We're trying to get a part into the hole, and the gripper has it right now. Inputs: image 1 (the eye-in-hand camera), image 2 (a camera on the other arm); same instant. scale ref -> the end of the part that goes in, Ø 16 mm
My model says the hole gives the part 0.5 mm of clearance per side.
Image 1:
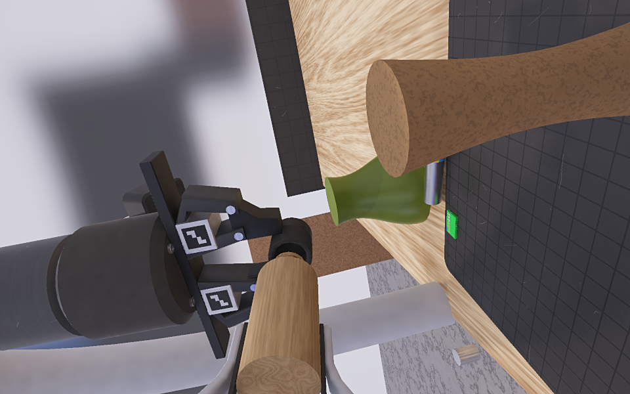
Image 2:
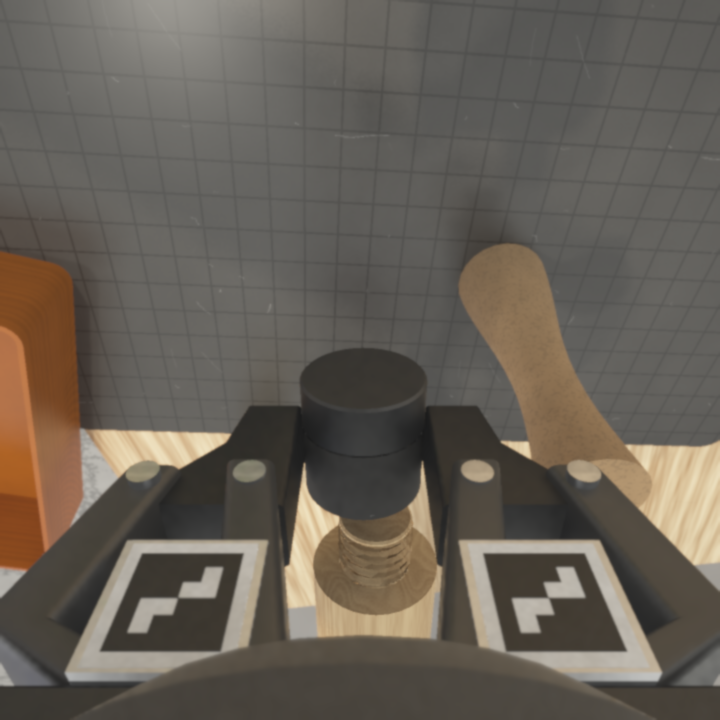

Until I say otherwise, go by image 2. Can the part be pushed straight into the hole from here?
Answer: Not yet. Move the part 2.5 mm to the left and 0.6 mm nearer to the camera. Then push it straight in.
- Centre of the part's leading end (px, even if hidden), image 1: (289, 265)
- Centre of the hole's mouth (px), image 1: (290, 258)
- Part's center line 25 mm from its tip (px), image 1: (286, 299)
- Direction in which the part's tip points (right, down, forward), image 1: [-0.02, -0.41, 0.91]
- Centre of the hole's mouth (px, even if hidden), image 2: (363, 480)
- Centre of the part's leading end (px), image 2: (375, 515)
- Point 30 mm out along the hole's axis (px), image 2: (363, 583)
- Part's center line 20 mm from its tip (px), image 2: (374, 580)
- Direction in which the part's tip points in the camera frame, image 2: [0.00, -0.88, -0.48]
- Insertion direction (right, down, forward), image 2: [0.00, -0.88, -0.48]
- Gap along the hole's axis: 9.9 mm
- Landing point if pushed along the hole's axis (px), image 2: (376, 478)
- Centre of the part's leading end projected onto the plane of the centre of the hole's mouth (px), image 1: (290, 253)

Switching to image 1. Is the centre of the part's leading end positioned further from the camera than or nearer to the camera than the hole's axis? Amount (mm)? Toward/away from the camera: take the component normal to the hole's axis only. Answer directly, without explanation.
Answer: 2.6 mm nearer
